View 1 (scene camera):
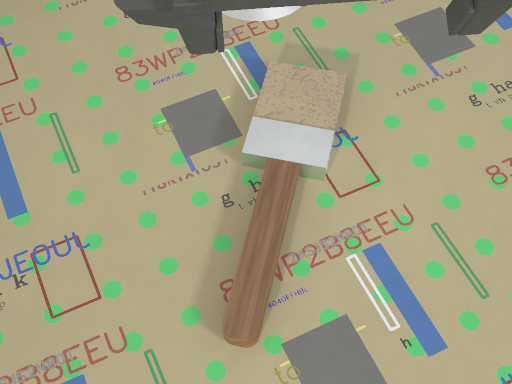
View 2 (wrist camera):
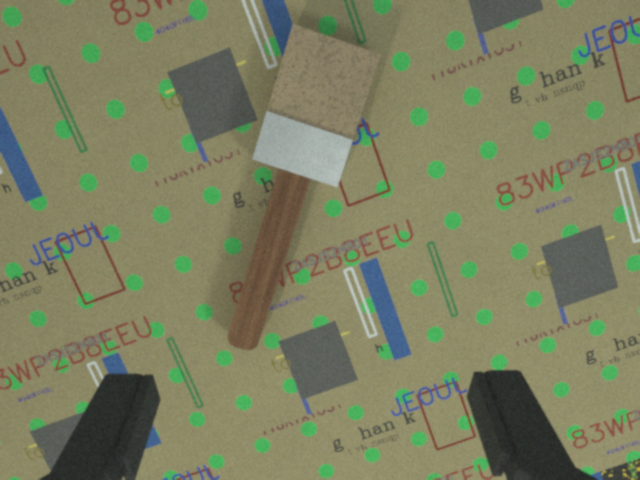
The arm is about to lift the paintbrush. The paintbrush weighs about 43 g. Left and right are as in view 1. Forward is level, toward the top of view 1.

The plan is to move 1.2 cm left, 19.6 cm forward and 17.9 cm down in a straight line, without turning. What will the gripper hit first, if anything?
The table
